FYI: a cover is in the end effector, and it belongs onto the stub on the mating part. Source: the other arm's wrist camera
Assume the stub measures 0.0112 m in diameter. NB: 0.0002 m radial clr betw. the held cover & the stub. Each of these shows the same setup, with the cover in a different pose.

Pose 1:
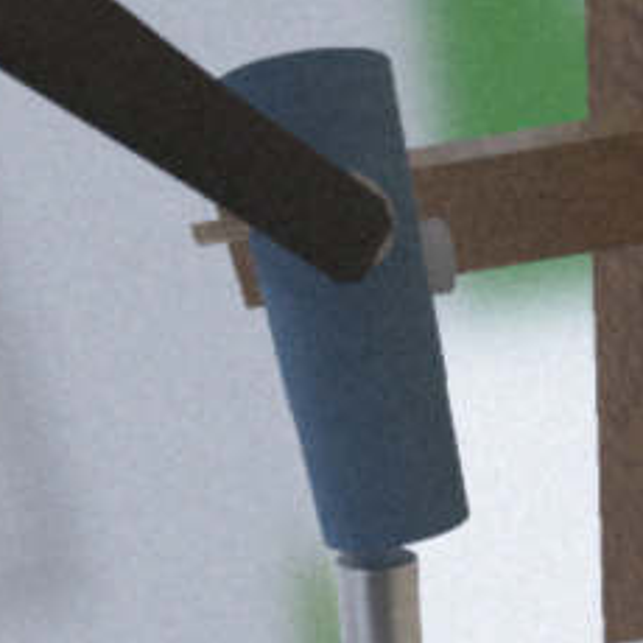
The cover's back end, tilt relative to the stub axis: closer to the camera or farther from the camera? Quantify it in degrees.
farther, 3 degrees
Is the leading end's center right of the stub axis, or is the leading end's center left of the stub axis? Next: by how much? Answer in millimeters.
right, 3.0 mm
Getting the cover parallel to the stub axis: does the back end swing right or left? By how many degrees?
right, 8 degrees
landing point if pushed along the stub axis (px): (398, 552)

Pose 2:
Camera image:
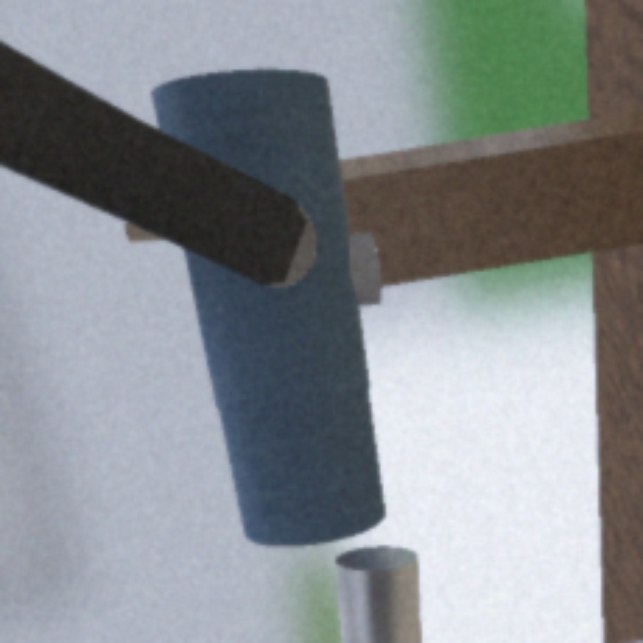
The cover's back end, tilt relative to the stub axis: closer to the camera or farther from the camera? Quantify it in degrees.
0 degrees
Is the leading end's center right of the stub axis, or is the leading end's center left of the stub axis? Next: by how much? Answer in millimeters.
left, 8.0 mm
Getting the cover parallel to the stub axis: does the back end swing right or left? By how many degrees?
right, 4 degrees
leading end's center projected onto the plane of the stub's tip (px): (318, 541)

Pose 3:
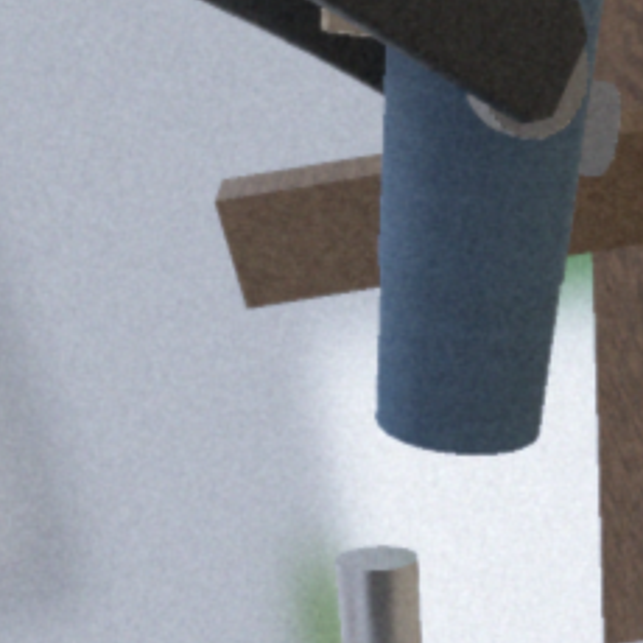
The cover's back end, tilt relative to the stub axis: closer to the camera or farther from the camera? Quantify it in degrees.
closer, 10 degrees
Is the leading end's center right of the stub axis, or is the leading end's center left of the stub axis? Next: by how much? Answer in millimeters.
right, 11.2 mm
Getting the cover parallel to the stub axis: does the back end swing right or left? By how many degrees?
left, 6 degrees
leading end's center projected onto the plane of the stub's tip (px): (461, 566)

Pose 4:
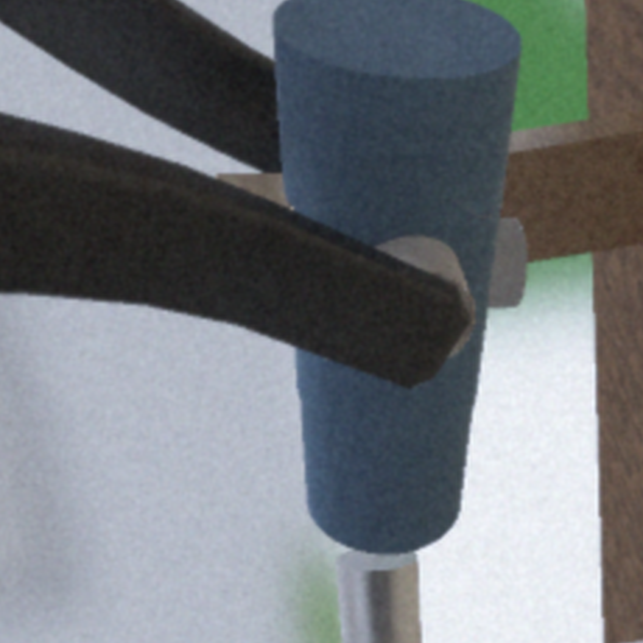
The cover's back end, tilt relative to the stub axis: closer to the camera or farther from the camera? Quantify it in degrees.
closer, 30 degrees
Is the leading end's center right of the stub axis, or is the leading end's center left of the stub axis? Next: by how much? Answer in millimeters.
right, 1.5 mm
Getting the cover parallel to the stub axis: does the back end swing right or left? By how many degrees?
left, 4 degrees
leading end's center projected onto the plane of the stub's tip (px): (388, 557)

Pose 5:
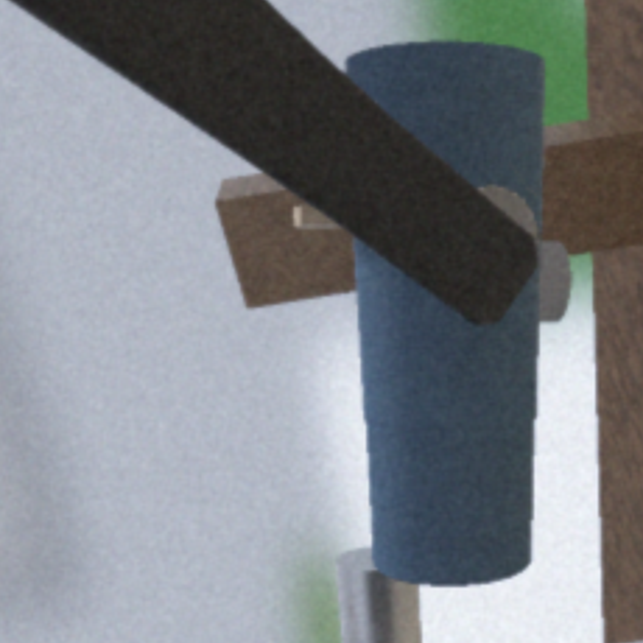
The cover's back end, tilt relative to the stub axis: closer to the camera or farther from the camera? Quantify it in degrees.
0 degrees
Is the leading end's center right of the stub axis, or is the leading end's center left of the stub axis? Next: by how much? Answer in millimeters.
right, 9.9 mm
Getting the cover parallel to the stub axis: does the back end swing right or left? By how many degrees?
left, 1 degree
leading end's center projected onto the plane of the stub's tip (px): (453, 572)
